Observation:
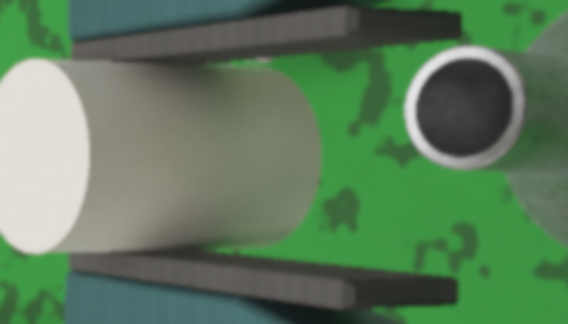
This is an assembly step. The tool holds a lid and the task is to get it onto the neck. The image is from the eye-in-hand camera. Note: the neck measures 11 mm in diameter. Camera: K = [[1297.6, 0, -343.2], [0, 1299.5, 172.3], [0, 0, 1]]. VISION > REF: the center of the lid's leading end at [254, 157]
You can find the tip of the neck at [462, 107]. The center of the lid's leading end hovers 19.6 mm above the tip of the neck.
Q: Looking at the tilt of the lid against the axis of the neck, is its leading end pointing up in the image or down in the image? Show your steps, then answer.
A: Leading end at [254, 157]
20 mm back along its center line: [50, 156]
If it were straight, that would be at [75, 145]
The difference has a component of 13.5 px down in the image
At about 12.4 px/mm, that's 13.5 / 12.4 = 1.1 mm
Its tail end leans asin(1.1 / 20) = 3° that way, so its leading end points up in the image
So: up
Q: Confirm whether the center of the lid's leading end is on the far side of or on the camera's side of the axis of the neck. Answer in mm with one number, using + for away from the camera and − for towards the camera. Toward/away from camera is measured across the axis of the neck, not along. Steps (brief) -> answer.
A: Leading end at [254, 157], neck at [462, 107]
Gap along the axis ≈ 19.6 mm
Pushed straight on, it lands at [405, 167]
Its miss has a component of 49.2 px away from the camera
Scale that way ≈ 10.57 px/mm
Offset = 49.2 / 10.57 = 4.7 mm
So: 4.7
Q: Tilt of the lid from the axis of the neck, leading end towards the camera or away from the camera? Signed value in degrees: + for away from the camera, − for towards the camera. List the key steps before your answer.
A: Leading end at [254, 157]
20 mm back along its center line: [50, 156]
If it were straight, that would be at [75, 145]
The difference has a component of 25.8 px away from the camera
At about 8.71 px/mm, that's 25.8 / 8.71 = 3.0 mm
Its tail end leans asin(3.0 / 20) = 9° that way, so its leading end points towards the camera
So: -9
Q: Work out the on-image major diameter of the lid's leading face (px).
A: 182 px
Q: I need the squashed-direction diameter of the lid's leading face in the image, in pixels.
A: 131 px
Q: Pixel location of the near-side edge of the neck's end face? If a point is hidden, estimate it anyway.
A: [525, 111]
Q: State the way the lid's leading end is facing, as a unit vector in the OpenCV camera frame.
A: [0.96, 0.00, 0.28]
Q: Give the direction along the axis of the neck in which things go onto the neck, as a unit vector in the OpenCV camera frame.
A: [0.91, 0.04, 0.42]
